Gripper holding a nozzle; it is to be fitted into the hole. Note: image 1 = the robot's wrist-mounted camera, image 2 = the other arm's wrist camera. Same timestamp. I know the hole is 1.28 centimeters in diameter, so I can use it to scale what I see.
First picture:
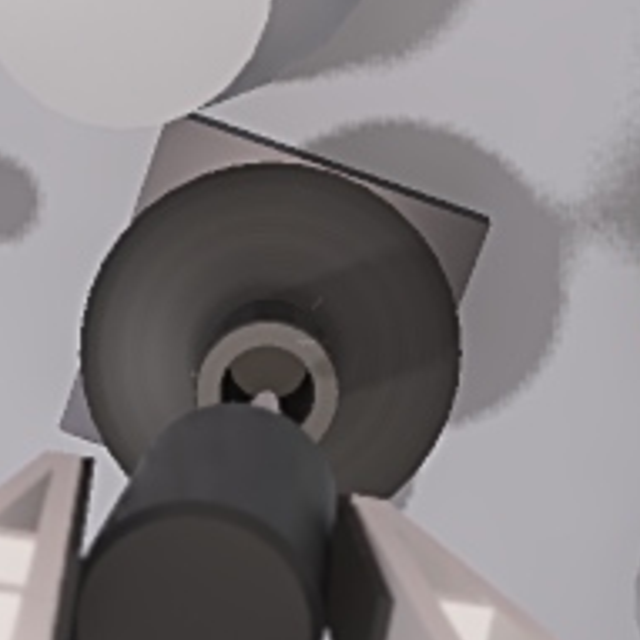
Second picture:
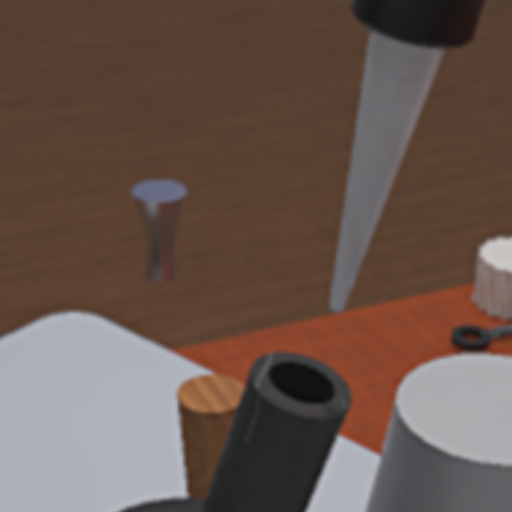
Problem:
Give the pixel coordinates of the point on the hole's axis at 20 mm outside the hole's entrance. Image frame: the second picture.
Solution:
(337, 290)
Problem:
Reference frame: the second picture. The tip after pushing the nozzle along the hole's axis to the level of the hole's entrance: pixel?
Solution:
(307, 383)
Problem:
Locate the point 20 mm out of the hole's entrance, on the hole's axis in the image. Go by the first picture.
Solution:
(266, 411)
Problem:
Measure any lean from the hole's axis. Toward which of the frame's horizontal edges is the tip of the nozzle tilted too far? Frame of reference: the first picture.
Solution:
Toward the top edge
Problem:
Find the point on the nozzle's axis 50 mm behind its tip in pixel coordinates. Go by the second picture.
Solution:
(413, 17)
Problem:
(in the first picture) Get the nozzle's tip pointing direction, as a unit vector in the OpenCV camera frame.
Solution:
[0.13, -0.23, 0.96]
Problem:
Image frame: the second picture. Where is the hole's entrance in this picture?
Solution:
(302, 382)
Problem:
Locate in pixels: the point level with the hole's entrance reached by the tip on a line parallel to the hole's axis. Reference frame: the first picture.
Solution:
(267, 386)
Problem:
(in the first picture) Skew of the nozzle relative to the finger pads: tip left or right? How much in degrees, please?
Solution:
Right, 7 deg
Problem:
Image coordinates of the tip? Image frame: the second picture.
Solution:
(336, 307)
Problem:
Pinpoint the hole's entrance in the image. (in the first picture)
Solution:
(267, 393)
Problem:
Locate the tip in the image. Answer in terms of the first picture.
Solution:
(267, 400)
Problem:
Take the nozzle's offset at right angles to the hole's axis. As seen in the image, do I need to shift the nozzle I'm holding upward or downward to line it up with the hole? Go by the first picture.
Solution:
downward
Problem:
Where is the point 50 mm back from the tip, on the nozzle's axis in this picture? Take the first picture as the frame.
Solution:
(233, 503)
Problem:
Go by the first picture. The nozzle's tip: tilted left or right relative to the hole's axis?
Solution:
Right
